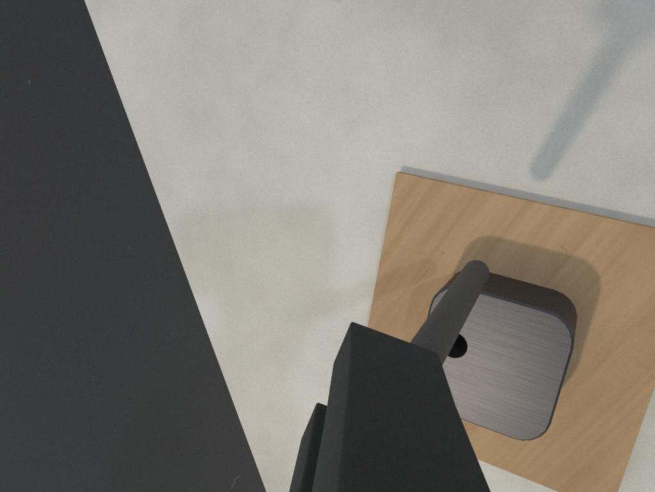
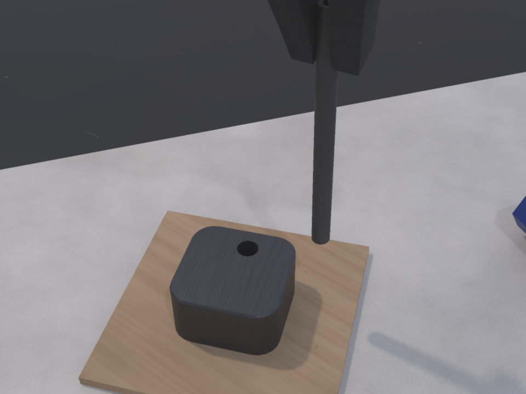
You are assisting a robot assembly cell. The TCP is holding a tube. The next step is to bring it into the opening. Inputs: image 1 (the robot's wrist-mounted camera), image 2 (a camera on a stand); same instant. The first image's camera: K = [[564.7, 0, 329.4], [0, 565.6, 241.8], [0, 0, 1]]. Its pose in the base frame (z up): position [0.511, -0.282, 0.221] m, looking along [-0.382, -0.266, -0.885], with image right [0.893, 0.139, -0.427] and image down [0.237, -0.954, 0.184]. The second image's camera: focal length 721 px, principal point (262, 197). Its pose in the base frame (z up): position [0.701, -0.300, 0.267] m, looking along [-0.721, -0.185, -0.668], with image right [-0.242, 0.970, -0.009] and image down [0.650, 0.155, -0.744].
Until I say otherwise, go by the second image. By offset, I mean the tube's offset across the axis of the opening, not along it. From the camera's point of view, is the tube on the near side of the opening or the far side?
The near side.
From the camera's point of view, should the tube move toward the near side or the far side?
Toward the far side.
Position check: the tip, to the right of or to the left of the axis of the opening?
Right
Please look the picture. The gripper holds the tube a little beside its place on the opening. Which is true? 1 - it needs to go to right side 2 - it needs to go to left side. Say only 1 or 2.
2
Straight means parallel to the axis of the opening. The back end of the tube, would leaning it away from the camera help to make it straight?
Yes
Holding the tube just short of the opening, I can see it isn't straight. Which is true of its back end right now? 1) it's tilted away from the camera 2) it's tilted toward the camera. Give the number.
2
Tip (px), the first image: (476, 272)
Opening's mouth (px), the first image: (453, 345)
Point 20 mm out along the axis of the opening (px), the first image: (439, 366)
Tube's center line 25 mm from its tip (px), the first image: (461, 296)
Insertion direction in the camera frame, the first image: [0.43, -0.18, 0.89]
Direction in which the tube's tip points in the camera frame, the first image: [0.39, -0.21, 0.90]
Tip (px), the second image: (320, 237)
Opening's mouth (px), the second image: (247, 248)
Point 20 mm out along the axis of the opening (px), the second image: (246, 216)
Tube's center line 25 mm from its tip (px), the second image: (322, 195)
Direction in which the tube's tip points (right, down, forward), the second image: [0.03, 0.72, 0.70]
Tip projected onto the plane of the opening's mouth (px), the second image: (318, 269)
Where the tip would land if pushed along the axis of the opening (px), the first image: (487, 258)
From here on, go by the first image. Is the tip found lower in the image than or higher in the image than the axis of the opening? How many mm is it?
32.4 mm higher
